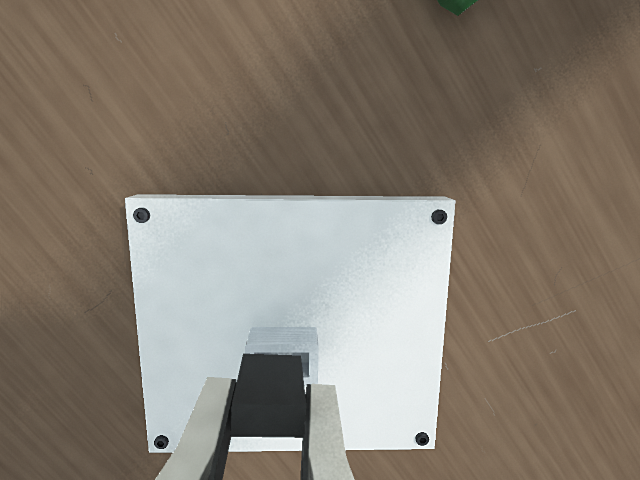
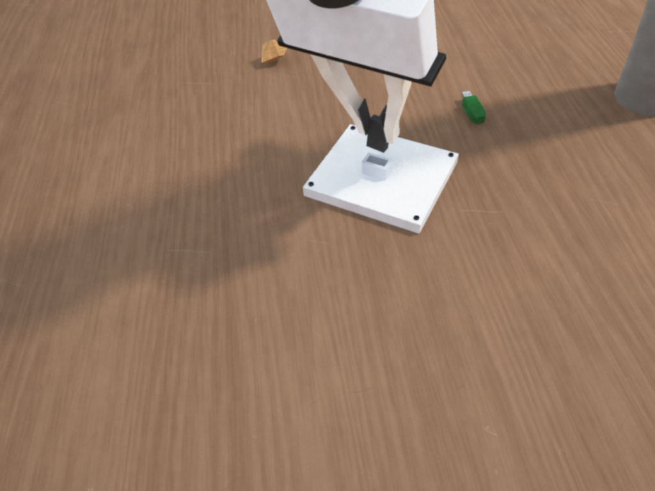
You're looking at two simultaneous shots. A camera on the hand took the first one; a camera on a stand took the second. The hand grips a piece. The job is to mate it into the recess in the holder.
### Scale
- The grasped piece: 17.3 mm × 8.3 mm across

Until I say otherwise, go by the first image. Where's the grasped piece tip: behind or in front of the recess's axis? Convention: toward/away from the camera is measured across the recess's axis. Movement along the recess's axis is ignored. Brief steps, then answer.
The first image: tip at (271, 367), recess at (281, 365)
The second image: tip at (377, 147), recess at (377, 160)
Let g be the gap along the axis, d the offset away from the first image's camera, and s the offset to the right in the first image
s ≈ -3.2 mm
In the first image it looks 1.0 mm out along the axis: 0.5 g + 0.87 d + 0.02 s = 1.0
In the second image it looks 11.7 mm out along the axis: 0.75 g - 0.57 d - 0.33 s = 11.7
Solving: g = 10.5 mm, d = -4.8 mm
Final answer: In front
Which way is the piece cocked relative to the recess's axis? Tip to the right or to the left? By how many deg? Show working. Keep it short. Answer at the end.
Tip at (271, 367)
20 mm back along its center line: (269, 402)
If it were straight, that would be at (264, 408)
The difference has a component of 3.8 px to the right
At about 3.94 px/mm, that's 3.8 / 3.94 = 1.0 mm
Its tail end leans asin(1.0 / 20) = 3° that way, so its tip points to the left
Final answer: 3° left
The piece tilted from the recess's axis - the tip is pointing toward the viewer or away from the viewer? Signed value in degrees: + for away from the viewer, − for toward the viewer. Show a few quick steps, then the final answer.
Tip at (271, 367)
20 mm back along its center line: (269, 402)
If it were straight, that would be at (264, 408)
The difference has a component of 6.3 px toward the viewer
At about 3.48 px/mm, that's 6.3 / 3.48 = 1.8 mm
Its tail end leans asin(1.8 / 20) = 5° that way, so its tip points away from the viewer
Final answer: 5
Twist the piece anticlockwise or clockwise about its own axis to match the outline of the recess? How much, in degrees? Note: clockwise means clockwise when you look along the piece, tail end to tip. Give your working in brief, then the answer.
Across its tip, its midline runs from (242, 366) to (299, 368)
Matched to the recess, that would run from (242, 368) to (300, 366)
So it's rolled about 4° clockwise
Final answer: 4° anticlockwise
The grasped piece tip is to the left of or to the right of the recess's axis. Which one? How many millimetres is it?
3.2 mm left
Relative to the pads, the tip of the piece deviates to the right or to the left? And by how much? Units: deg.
4° left
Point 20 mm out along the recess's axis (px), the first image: (277, 401)
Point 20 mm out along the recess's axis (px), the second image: (377, 142)
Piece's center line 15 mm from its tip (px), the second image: (379, 132)
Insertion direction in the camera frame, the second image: [0.05, 0.65, 0.76]
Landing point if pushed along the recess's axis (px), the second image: (376, 156)
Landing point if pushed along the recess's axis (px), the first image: (274, 350)
